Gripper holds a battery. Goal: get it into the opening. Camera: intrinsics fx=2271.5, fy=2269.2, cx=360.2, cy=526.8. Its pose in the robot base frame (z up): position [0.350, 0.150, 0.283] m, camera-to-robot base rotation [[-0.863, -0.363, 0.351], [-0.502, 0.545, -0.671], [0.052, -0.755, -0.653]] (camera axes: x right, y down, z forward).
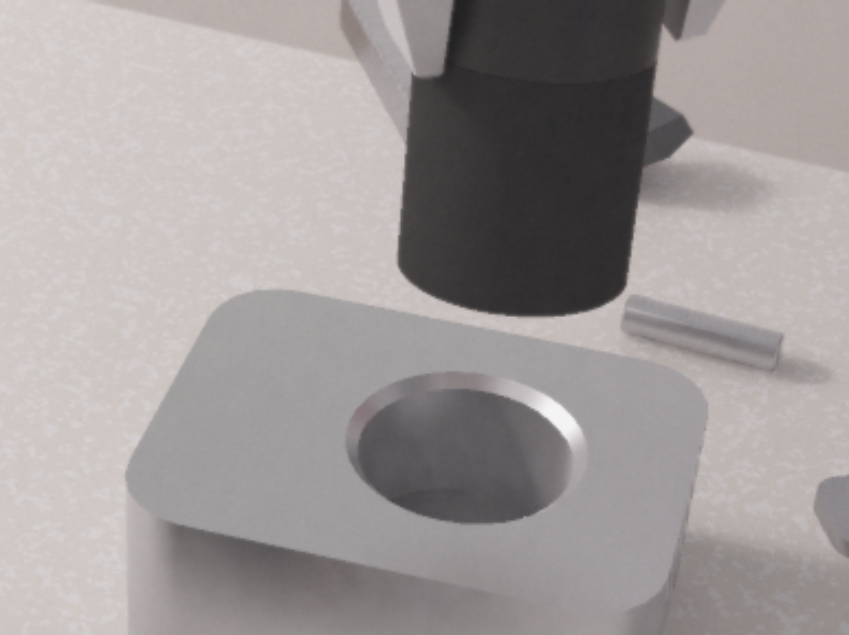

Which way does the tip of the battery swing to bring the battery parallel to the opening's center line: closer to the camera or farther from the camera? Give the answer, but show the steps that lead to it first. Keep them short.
If it were straight, the battery would be seen about 56° from end-on
It's seen about 67° from end-on
Its tail end leans 67 - 56 = 11° farther from the camera, so its tip points closer to the camera
So: farther
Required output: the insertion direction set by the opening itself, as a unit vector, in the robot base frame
[0.00, 0.00, -1.00]
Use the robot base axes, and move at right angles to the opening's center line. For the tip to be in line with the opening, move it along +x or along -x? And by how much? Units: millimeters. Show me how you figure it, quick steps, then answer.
Move right ≈ -3.8 mm, along [-0.91, -0.41, 0.00]
Move farther from the camera ≈ 8.1 mm, along [0.41, -0.91, 0.00]
x: -3.8 × -0.91 + 8.1 × 0.41 = 6.8 mm
So: +x, 6.8 mm
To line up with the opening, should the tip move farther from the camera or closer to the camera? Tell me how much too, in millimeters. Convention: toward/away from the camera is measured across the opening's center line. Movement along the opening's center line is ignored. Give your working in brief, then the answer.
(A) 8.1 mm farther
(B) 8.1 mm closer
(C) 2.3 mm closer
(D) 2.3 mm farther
Tip at [511, 270], opening at [466, 444]
Gap along the axis ≈ 39.0 mm
Pushed straight in, it lands at [487, 480]
Its miss has a component of 32.7 px closer to the camera
Scale that way ≈ 4.04 px/mm
Offset = 32.7 / 4.04 = 8.1 mm
So: A
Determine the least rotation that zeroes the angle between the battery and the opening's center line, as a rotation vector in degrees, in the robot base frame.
[-10, -5, 0]
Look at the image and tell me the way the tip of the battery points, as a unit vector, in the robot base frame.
[-0.08, 0.17, -0.98]
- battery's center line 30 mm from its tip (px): [533, 67]
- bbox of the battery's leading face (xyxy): [397, 224, 627, 319]
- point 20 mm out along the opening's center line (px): [477, 341]
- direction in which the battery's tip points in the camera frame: [-0.07, 0.86, 0.50]
